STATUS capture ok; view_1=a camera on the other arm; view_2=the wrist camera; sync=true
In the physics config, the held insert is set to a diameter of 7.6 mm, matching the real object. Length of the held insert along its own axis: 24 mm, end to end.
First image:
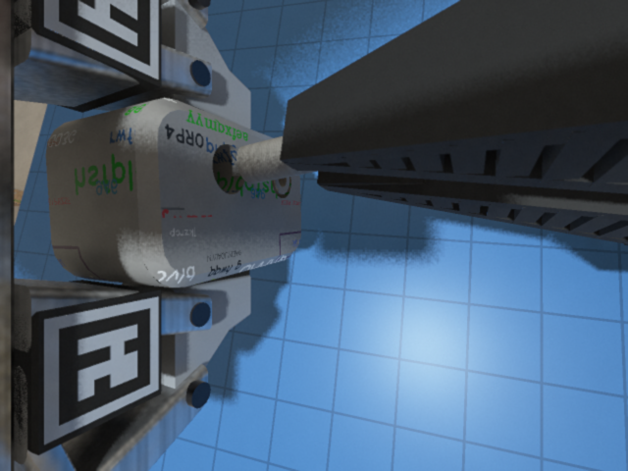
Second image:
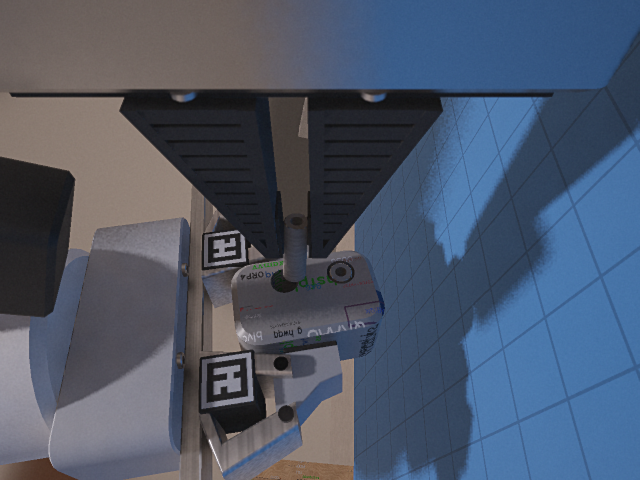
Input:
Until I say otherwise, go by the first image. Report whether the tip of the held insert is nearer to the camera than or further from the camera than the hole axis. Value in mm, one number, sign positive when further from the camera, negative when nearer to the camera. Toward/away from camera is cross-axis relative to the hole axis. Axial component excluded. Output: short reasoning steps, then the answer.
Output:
The first image: tip at (248, 165), hole at (230, 169)
The second image: tip at (294, 273), hole at (284, 280)
Let g be the gap along the axis, d the offset away from the first image's camera, and s the offset downward in the first image
s ≈ -0.5 mm
In the first image it looks 3.6 mm out along the axis: 0.78 g + 0.63 d = 3.6
In the second image it looks 3.4 mm across the axis (right is positive): 0.96 d + 0.29 s = 3.4
Solving: g = 1.6 mm, d = 3.7 mm
Answer: +3.7
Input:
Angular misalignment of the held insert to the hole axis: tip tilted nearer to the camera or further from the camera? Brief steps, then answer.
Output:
If it were straight, the held insert would be seen about 54° from end-on
It's seen about 59° from end-on
Its back end leans 59 - 54 = 5° further from the camera, so its tip points nearer to the camera
Answer: Nearer
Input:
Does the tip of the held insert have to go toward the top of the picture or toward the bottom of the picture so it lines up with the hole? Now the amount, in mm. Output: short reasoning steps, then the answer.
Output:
Tip at (248, 165), hole at (230, 169)
Gap along the axis ≈ 1.7 mm
Pushed straight in, it lands at (241, 165)
Its miss has a component of 2.4 px toward the top of the picture
Scale that way ≈ 5.17 px/mm
Offset = 2.4 / 5.17 = 0.5 mm
Answer: Down, 0.5 mm
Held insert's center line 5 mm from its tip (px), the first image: (269, 160)
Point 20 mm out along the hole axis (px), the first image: (325, 159)
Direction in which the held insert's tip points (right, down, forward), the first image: [-0.93, 0.11, 0.36]
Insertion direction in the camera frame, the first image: [-0.91, 0.00, 0.41]
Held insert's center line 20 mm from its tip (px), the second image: (296, 230)
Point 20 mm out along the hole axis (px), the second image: (282, 243)
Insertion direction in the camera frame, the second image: [-0.02, 0.63, 0.78]
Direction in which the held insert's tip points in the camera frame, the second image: [-0.07, 0.71, 0.70]
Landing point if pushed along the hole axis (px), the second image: (294, 276)
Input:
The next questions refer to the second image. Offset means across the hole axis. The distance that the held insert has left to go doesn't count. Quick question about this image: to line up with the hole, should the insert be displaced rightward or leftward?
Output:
It should be displaced leftward.
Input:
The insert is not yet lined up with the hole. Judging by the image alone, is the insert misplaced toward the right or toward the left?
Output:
Toward the right
